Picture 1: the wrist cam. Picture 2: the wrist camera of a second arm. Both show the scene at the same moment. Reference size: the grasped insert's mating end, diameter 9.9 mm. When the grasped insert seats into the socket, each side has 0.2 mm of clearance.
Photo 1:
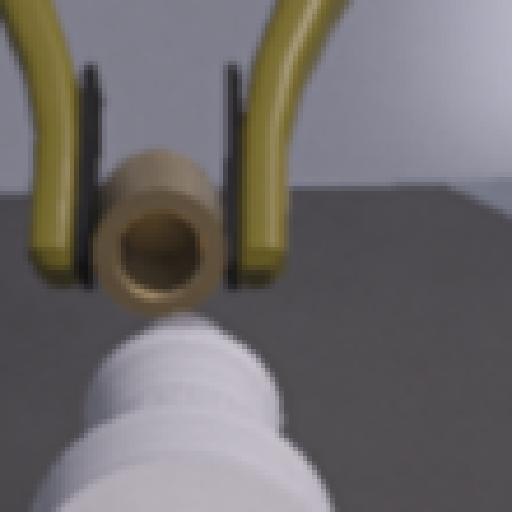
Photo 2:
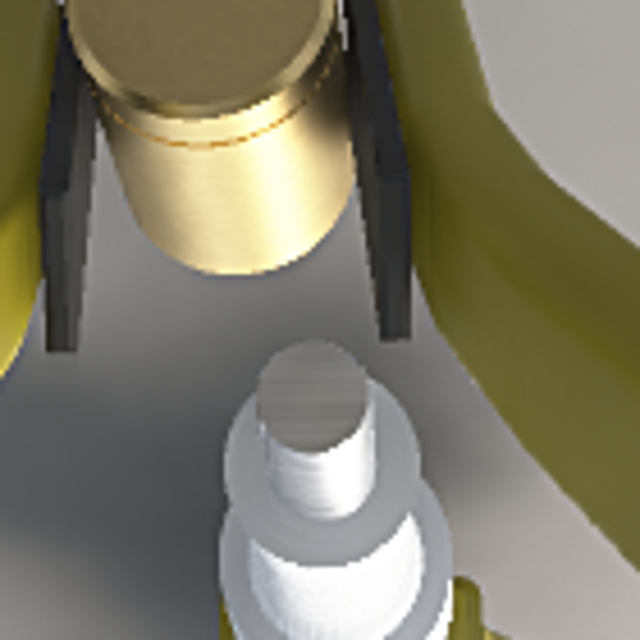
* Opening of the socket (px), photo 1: [159, 253]
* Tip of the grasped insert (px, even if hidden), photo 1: [182, 360]
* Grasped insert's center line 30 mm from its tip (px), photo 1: [182, 464]
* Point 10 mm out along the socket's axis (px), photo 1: [160, 275]
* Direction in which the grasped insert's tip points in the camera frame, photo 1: [-0.05, -0.24, 0.97]
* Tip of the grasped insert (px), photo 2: [312, 396]
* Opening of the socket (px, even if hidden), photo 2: [237, 158]
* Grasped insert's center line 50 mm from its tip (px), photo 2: [335, 557]
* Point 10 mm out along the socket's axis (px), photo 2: [251, 216]
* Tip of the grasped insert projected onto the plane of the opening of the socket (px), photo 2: [265, 169]
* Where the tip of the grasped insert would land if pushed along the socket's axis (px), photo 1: [175, 246]
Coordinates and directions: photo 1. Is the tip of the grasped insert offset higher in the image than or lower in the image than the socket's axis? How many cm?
Higher, 0.09 cm
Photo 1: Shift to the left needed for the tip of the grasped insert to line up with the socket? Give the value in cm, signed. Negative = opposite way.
0.19
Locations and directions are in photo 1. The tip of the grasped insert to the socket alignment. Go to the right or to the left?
Left
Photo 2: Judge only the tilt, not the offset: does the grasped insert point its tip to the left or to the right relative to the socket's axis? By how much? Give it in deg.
Right, 1°
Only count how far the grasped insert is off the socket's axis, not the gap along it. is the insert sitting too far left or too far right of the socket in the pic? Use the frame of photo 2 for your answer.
too far right
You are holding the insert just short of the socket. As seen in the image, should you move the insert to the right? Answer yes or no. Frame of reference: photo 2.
No
